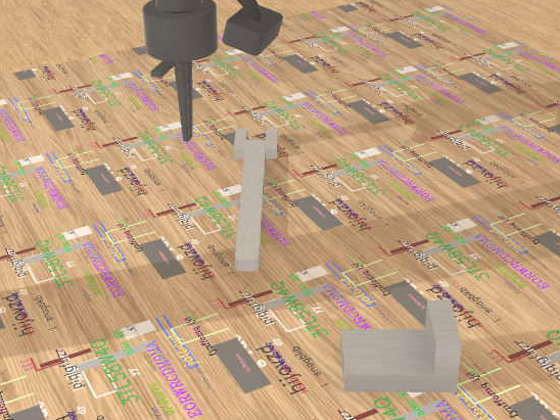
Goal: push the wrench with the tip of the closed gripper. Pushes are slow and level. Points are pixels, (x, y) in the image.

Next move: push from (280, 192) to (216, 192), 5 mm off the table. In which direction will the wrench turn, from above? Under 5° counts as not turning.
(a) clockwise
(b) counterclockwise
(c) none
a
